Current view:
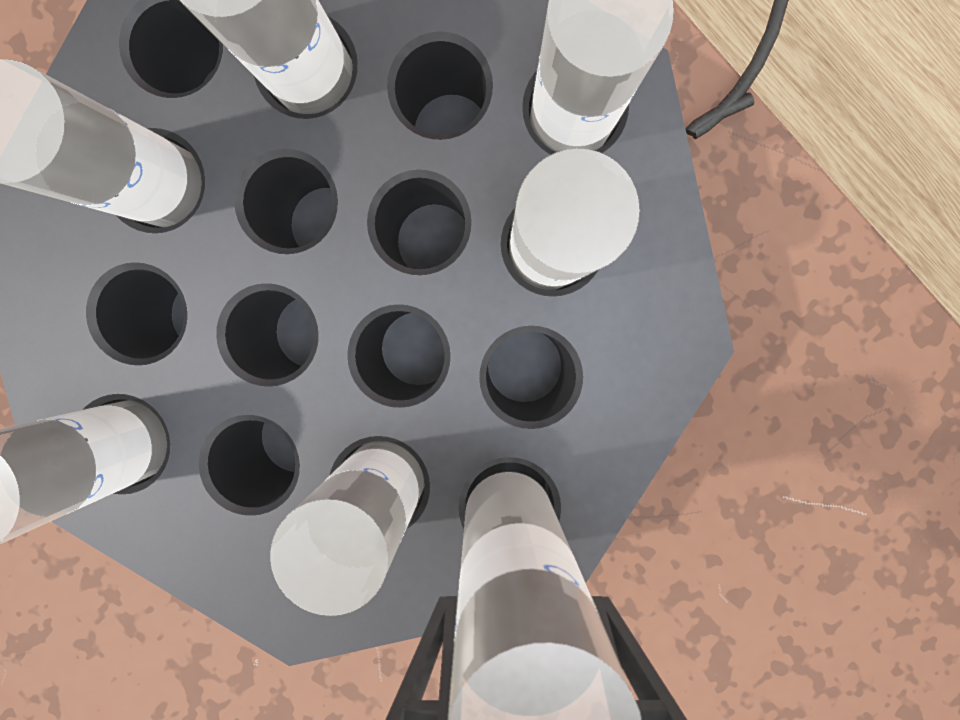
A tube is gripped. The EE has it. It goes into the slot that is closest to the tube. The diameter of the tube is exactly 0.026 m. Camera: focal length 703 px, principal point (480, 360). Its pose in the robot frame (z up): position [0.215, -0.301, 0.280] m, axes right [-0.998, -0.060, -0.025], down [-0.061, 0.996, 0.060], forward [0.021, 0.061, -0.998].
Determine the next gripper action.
It's lined up and straight, so push it straight in.
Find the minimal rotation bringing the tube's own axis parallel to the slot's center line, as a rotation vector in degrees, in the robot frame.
[-2, 1, 0]
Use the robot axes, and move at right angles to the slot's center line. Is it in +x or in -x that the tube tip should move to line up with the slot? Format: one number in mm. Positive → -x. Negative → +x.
0
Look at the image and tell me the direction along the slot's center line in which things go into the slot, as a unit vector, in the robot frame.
[0.00, 0.00, -1.00]
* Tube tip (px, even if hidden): (508, 514)
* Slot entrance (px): (509, 508)
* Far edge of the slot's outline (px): (512, 551)
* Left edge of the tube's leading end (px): (469, 516)
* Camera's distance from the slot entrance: 22.4 cm
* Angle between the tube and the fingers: 16°
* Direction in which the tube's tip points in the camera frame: [0.00, -0.03, 1.00]
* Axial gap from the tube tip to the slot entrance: 7 mm
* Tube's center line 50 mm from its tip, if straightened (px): (512, 574)
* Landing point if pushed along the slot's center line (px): (508, 507)
